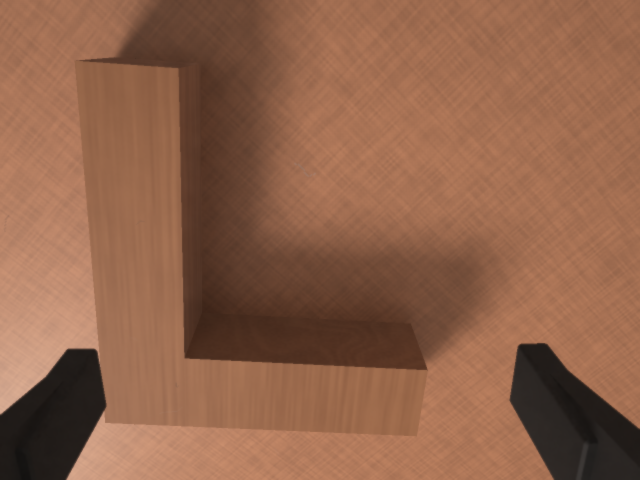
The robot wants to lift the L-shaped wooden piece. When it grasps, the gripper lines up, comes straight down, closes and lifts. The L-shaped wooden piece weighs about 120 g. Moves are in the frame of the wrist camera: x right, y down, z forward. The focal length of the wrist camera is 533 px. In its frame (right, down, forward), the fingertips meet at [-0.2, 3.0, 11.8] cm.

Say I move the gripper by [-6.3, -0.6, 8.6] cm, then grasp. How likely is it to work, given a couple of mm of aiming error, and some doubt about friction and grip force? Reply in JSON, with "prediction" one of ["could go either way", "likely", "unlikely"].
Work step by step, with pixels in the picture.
Open fingertips: [30, 303] and [269, 301]
Their height above the table: 0.7 cm
Way in: clear.
The fingers overlap it by 2.6 cm from their tips.
Width at the pads: 2.9 cm
Once gripped, the pads press on it about 5° from head-on.
Weight: about 120 g
Center of mass: [217, 301], 2.4 cm horizontally from the middle of where it's gripped
The pads can hold that.
Answer: {"prediction": "likely"}

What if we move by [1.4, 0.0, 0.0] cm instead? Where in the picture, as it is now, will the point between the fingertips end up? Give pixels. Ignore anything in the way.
[372, 375]

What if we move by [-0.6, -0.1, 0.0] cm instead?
[282, 369]
